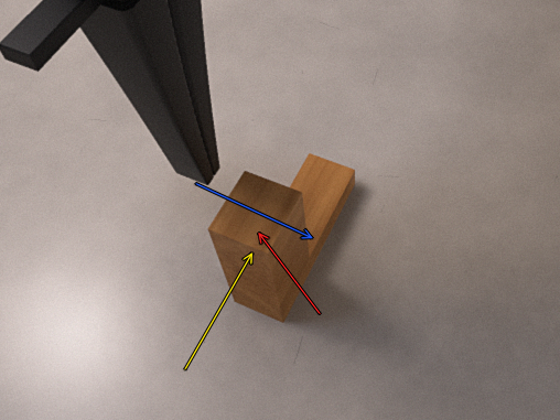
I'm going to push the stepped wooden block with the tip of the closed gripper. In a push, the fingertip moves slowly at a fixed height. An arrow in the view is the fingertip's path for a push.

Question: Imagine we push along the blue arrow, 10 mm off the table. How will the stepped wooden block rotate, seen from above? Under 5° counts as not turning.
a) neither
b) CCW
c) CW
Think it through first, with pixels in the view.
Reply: The push goes from (196, 183) to (311, 237).
In the view, it goes mostly right.
The center of mass is at (278, 239). Projected to the push's height, it's at (281, 258).
The push's line passes above the center of mass.
Pushing right, above the center of mass, turns it clockwise.
Answer: c
